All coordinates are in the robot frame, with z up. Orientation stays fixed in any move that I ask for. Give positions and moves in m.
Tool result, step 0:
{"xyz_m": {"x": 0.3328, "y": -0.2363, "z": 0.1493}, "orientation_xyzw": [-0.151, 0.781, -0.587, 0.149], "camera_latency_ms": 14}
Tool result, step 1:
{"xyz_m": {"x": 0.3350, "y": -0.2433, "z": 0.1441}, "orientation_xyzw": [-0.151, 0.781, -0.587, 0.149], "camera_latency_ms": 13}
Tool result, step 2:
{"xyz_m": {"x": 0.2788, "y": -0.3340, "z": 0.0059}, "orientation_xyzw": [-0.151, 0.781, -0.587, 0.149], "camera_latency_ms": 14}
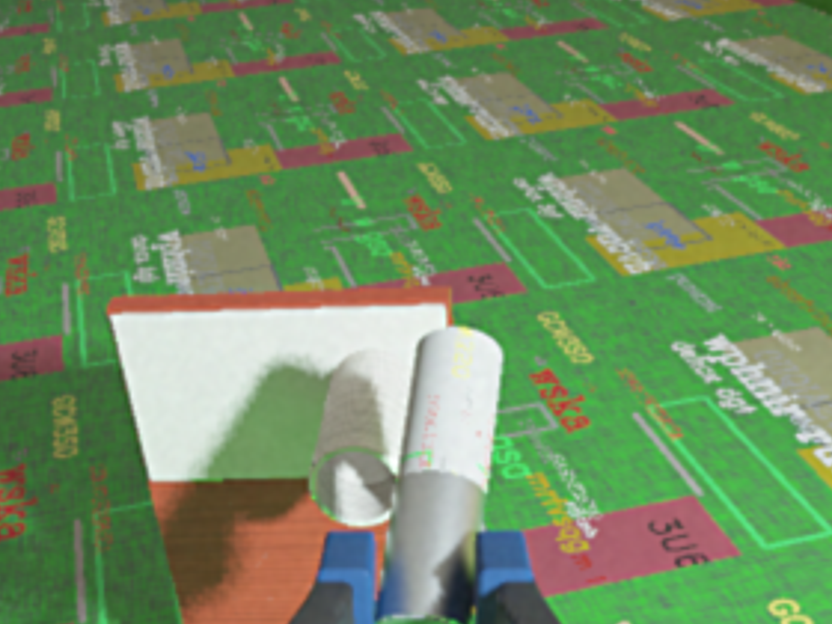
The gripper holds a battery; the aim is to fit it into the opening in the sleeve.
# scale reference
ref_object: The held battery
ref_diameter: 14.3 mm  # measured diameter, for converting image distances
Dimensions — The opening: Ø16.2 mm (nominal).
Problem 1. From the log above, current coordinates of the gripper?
{"x": 0.2788, "y": -0.3340, "z": 0.0059}
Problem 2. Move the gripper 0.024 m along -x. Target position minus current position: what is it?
{"x": -0.0240, "y": 0.0000, "z": 0.0000}
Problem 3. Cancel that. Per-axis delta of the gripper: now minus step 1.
{"x": -0.0562, "y": -0.0907, "z": -0.1382}
